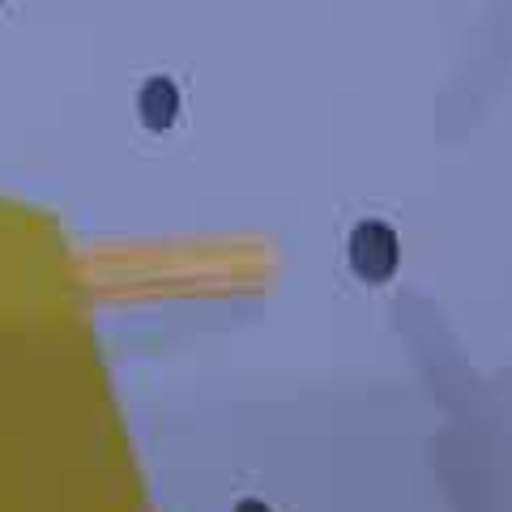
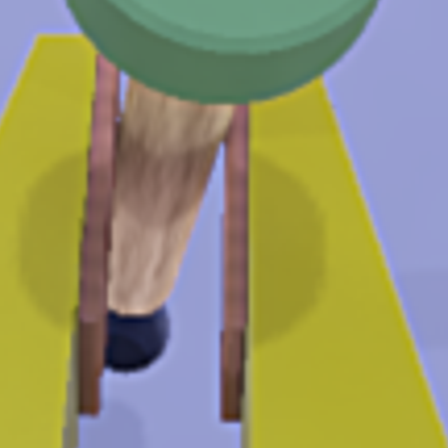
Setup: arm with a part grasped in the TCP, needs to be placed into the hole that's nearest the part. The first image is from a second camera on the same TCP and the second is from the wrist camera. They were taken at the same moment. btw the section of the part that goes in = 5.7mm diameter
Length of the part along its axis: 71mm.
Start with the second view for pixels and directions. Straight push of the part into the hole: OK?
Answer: Yes. It's lined up and straight, so slide it straight in.
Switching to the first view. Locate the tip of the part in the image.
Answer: (255, 263)
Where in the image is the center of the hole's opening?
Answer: (372, 252)
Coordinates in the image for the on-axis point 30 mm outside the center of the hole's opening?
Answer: (174, 265)
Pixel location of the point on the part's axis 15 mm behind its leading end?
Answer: (146, 270)
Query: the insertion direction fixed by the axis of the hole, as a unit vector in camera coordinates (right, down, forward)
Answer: [0.80, -0.02, 0.60]
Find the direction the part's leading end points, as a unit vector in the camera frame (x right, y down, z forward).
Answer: [0.80, -0.01, 0.60]
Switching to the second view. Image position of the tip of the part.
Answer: (133, 272)
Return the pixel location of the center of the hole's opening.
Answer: (125, 327)
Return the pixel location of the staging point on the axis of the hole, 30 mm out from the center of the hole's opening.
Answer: (151, 231)
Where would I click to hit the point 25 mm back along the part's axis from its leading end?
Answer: (159, 175)
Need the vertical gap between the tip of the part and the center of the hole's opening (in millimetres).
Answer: 18 mm
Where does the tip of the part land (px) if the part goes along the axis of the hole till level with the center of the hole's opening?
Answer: (119, 327)
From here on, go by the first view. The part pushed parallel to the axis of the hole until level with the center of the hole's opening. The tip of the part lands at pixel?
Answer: (370, 255)
